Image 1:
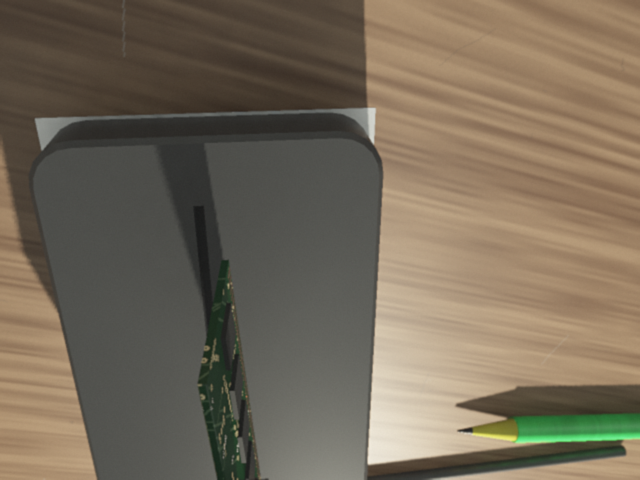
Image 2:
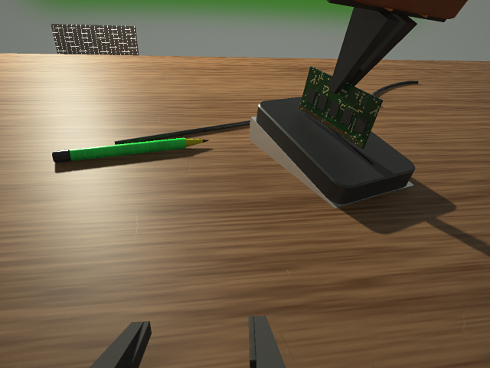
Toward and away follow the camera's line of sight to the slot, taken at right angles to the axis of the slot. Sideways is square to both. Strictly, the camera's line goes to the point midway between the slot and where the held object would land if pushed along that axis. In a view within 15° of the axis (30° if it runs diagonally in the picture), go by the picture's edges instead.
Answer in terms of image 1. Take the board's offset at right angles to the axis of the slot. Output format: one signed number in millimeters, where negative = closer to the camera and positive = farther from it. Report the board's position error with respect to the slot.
7.9
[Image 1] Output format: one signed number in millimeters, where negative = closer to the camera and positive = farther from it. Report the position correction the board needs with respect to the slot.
-7.9
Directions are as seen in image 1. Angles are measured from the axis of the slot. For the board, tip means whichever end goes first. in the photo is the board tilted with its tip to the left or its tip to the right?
right
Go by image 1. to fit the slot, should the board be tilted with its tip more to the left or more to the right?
left
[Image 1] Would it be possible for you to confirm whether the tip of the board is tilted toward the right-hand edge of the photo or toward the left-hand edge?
It is tilted toward the right-hand edge.
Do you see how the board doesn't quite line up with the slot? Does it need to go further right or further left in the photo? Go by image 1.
It needs to go further left.
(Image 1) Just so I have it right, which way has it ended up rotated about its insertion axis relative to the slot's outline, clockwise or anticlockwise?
Anticlockwise
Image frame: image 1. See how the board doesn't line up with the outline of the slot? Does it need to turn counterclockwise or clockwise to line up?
clockwise
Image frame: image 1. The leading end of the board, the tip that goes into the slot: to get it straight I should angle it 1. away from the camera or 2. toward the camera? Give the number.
1
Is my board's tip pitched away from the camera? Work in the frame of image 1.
No.
